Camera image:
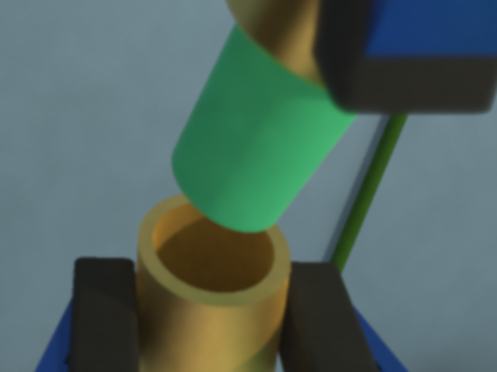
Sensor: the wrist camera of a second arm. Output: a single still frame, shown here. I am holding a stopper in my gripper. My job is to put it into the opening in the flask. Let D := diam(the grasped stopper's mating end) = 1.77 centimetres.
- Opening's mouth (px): [213, 243]
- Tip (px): [226, 179]
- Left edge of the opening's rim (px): [153, 232]
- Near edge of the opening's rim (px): [208, 291]
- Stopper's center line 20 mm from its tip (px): [291, 72]
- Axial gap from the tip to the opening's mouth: 14.8 mm
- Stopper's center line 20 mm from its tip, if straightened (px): [238, 50]
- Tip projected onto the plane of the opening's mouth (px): [218, 263]

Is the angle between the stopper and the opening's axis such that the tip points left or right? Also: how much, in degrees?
Left, 19.5°

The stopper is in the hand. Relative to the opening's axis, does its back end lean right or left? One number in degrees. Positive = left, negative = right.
-19.5

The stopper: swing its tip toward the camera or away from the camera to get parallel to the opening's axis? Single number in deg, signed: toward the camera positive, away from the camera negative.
5.0

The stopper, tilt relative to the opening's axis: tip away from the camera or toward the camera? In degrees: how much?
Away, 5.0°

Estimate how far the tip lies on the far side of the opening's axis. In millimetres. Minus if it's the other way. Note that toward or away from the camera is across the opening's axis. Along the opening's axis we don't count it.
-3.8

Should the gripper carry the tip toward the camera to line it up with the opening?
No
